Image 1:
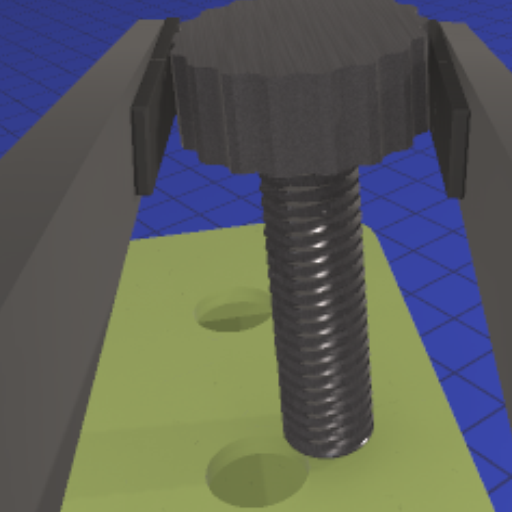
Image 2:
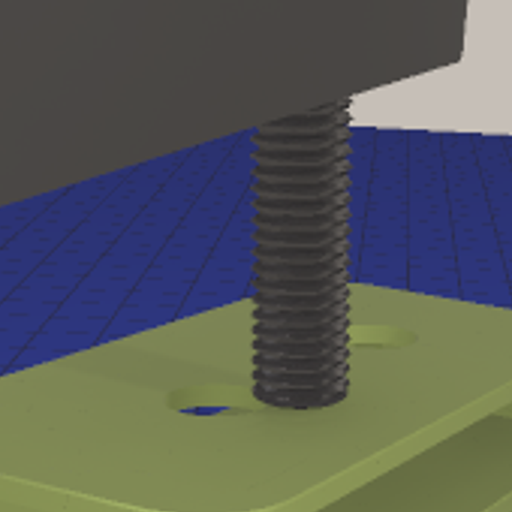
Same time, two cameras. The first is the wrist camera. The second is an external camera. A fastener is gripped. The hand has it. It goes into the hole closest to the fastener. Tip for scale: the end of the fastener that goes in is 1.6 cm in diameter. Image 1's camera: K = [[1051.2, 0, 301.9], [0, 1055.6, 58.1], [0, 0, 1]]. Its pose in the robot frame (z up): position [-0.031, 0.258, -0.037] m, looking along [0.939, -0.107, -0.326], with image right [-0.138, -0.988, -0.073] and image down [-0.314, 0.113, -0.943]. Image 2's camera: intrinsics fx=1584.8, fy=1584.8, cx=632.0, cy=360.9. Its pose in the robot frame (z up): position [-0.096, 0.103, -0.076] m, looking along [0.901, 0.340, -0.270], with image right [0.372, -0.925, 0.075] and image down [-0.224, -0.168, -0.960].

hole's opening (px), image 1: [257, 469]
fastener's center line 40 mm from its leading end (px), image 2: [301, 152]
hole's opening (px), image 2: [216, 399]
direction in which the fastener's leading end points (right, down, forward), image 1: [0.07, 0.94, 0.35]
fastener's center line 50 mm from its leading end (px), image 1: [308, 163]
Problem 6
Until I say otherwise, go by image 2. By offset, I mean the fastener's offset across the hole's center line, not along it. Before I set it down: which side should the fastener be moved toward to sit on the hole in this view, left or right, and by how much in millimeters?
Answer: Left, 13.4 millimeters
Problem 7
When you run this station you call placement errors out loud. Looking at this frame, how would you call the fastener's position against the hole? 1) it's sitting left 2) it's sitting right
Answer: 2
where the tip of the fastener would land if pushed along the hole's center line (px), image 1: [329, 438]
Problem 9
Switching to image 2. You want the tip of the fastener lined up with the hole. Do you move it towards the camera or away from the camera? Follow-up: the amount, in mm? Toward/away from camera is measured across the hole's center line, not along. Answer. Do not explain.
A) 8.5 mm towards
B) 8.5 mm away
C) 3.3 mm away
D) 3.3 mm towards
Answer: C
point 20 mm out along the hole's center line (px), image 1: [246, 367]
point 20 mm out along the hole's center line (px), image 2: [217, 281]
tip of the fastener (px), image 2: [300, 394]
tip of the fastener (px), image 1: [328, 428]
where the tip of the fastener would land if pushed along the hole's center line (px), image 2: [300, 406]
